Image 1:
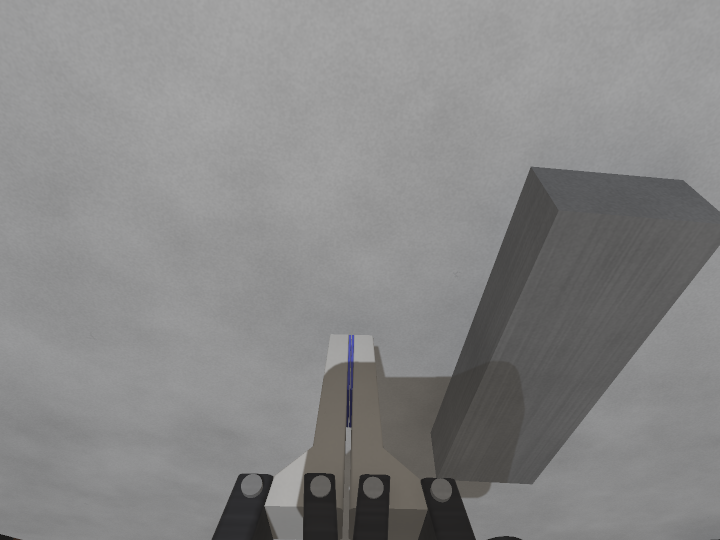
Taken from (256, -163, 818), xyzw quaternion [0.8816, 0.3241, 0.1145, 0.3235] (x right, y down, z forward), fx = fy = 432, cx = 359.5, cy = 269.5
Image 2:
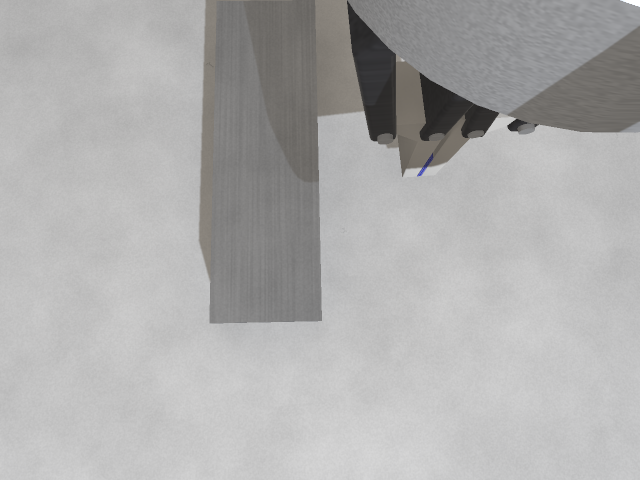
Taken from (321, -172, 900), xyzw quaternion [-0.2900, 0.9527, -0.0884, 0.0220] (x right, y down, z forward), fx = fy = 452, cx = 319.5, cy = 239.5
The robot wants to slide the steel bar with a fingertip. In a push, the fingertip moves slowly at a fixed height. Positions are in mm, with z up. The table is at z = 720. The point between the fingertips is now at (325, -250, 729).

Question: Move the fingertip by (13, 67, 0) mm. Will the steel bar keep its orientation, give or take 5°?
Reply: No

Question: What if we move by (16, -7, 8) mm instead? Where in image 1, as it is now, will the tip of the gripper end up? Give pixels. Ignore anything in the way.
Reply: (373, 404)
